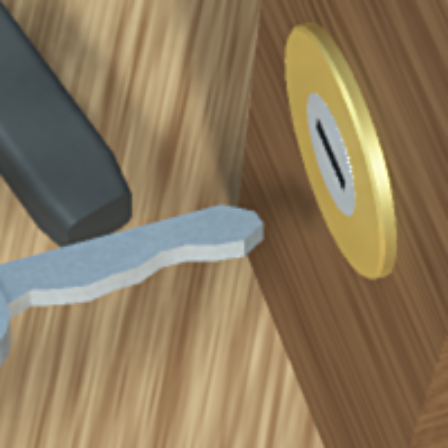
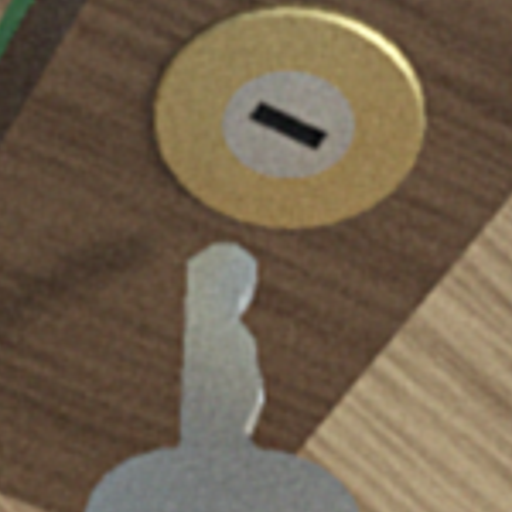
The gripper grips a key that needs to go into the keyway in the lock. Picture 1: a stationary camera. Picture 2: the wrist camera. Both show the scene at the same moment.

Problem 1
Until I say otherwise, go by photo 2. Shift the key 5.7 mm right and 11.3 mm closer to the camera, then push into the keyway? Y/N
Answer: No. Tilt the key's back end 2° left and 5° farther from the camera, pivoting on its tip. Roll it 26° clockwise, as seen from its back end. Then make that move, and slide it straight in.
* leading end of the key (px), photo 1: (259, 225)
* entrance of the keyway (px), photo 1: (330, 154)
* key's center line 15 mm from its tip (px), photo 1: (132, 259)
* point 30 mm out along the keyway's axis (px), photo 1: (64, 237)
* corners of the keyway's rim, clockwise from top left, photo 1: (318, 115), (346, 181), (343, 192), (316, 127)
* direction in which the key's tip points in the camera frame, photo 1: [0.95, -0.26, 0.19]
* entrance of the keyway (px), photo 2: (288, 125)
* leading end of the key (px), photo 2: (226, 253)
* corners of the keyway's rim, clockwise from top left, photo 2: (260, 100), (329, 132), (316, 151), (247, 118)
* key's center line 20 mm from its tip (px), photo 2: (224, 382)
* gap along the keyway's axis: 7.4 mm
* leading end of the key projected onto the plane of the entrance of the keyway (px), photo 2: (229, 207)
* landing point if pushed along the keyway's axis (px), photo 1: (321, 205)
